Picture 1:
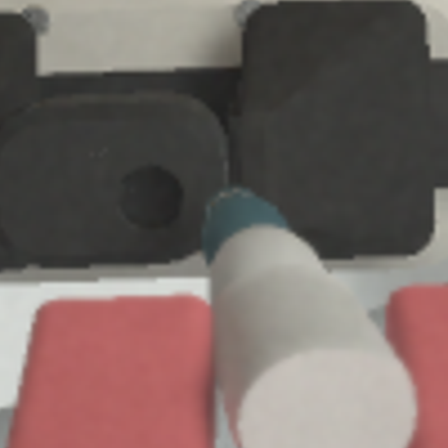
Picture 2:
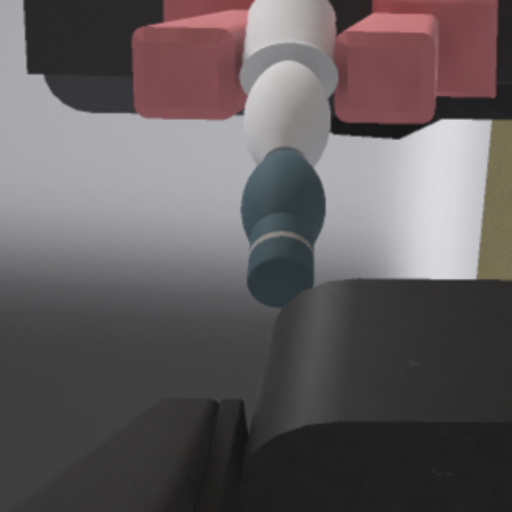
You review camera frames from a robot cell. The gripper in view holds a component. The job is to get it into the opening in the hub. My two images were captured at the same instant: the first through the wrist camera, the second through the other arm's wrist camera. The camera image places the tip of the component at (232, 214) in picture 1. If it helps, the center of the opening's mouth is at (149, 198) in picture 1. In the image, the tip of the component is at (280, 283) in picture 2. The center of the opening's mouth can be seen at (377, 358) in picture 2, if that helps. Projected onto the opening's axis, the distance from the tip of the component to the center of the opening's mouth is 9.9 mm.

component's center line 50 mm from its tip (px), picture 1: (300, 360)
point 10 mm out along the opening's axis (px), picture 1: (142, 212)
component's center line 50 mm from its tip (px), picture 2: (290, 49)
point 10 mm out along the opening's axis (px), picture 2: (383, 279)
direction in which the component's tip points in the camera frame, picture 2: [0.15, 0.52, -0.84]
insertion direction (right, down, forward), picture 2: [0.03, 0.56, -0.82]
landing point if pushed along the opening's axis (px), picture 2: (264, 361)
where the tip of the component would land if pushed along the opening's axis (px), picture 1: (234, 200)

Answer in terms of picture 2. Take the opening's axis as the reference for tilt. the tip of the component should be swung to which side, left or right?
left

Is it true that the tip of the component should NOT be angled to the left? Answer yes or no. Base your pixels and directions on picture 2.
no

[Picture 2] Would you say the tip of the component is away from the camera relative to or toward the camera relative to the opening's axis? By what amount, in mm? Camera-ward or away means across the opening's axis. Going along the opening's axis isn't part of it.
away, 2.1 mm

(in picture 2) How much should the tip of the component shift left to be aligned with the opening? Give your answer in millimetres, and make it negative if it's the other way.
-9.5

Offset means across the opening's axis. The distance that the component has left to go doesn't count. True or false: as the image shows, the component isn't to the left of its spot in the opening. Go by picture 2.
False

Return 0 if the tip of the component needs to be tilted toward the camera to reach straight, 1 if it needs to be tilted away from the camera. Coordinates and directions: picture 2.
1

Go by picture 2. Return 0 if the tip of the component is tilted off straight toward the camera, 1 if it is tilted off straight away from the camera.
0

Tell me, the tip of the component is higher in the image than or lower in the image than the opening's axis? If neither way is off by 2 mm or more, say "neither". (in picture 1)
neither
